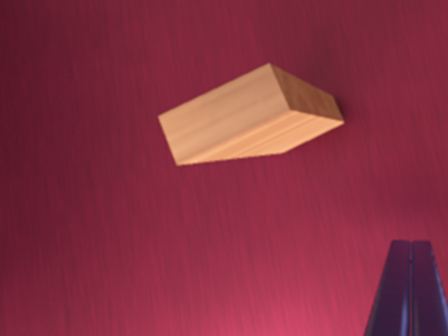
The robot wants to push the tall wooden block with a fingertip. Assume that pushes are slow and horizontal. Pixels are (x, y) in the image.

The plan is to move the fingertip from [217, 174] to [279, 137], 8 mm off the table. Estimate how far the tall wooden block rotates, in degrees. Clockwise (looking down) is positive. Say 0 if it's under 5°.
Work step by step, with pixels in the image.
In the image, it goes mostly right.
The center of mass is at [277, 120]. Projected to the push's height, it's at [303, 123].
The push's line passes through the center of mass.
Pushing right, through the center of mass, slides it with almost no turn.
Answer: 0
